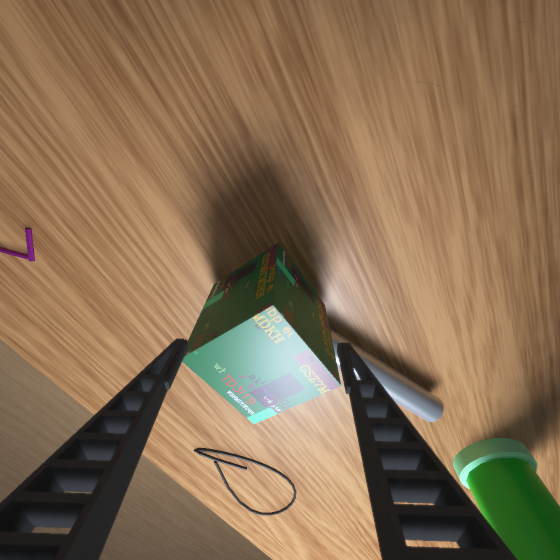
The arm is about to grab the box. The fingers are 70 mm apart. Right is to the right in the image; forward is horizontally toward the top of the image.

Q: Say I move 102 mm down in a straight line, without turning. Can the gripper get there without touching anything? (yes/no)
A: yes
